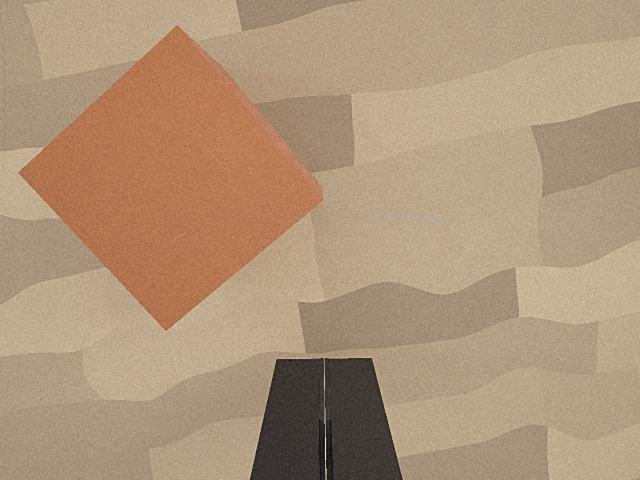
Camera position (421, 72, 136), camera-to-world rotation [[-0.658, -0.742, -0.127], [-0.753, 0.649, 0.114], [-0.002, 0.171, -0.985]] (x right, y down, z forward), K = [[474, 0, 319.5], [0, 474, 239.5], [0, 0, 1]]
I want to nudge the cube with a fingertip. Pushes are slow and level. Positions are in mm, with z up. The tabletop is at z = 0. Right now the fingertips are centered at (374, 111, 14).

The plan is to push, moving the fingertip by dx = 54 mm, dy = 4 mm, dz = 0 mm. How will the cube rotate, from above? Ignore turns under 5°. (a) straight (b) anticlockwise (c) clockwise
c

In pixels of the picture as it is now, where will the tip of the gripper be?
(176, 248)
